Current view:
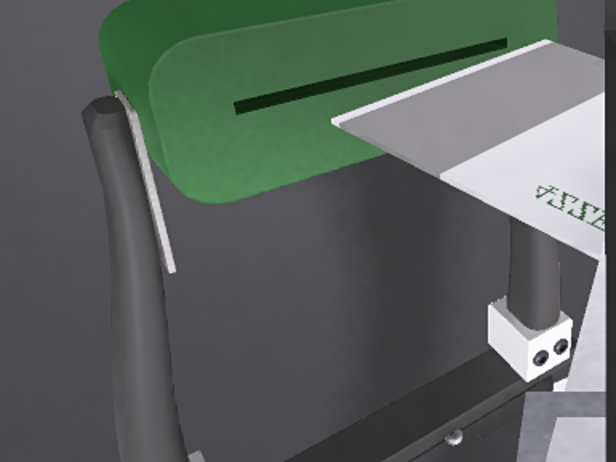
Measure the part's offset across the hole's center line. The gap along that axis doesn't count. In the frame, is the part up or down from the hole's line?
It's up from the line in the frame.
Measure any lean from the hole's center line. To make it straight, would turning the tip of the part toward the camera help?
No
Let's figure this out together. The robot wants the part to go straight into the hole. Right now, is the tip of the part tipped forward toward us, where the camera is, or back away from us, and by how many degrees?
Forward toward us, 14 degrees.
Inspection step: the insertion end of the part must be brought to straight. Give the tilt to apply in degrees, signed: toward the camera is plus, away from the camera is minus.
-14°
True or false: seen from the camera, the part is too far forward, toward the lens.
False
